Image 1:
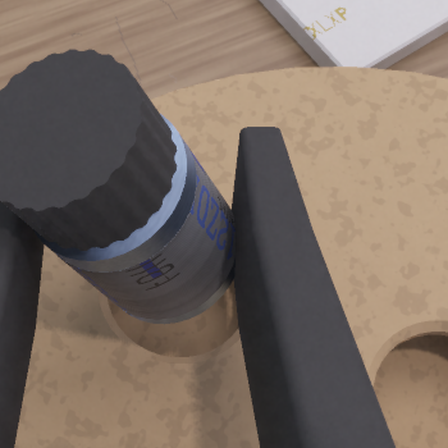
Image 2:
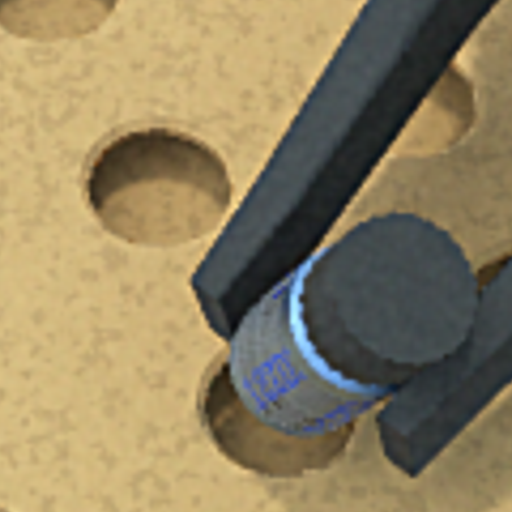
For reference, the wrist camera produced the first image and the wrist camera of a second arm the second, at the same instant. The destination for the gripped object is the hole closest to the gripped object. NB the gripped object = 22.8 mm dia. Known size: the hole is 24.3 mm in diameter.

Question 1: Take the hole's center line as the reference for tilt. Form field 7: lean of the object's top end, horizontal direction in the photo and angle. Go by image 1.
Left, 21.5°

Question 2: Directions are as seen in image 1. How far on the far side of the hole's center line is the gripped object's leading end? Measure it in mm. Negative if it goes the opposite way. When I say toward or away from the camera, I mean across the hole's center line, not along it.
-0.2
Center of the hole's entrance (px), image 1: [178, 283]
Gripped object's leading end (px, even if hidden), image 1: [174, 256]
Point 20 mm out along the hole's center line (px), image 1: [184, 235]
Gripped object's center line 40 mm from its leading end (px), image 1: [62, 133]
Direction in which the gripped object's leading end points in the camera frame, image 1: [0.37, 0.46, 0.81]
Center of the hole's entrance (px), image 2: [281, 403]
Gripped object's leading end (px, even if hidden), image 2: [294, 368]
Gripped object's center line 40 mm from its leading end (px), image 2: [400, 291]
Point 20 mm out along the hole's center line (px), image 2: [293, 336]
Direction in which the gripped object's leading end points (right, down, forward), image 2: [-0.27, 0.20, 0.94]
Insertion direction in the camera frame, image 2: [-0.01, 0.46, 0.89]
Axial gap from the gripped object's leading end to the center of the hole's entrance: 11.9 mm
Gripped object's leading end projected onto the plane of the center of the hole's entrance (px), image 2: [287, 406]
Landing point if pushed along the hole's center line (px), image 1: [171, 283]

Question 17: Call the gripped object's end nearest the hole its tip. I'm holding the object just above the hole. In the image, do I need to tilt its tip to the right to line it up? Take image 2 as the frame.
Yes

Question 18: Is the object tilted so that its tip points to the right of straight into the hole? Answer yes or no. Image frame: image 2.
no
